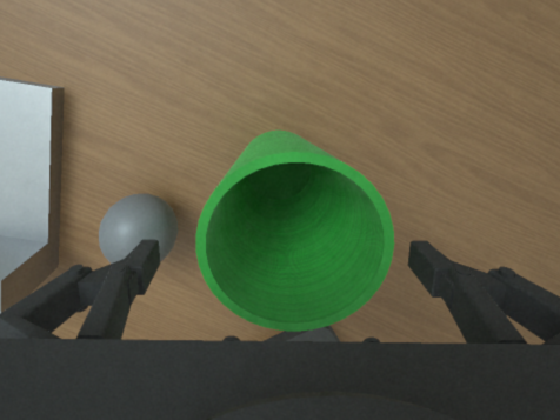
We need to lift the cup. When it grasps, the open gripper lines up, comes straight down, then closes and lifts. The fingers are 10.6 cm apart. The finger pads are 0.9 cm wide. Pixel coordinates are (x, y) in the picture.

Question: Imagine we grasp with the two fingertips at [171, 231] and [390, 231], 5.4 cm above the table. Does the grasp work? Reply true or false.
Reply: true
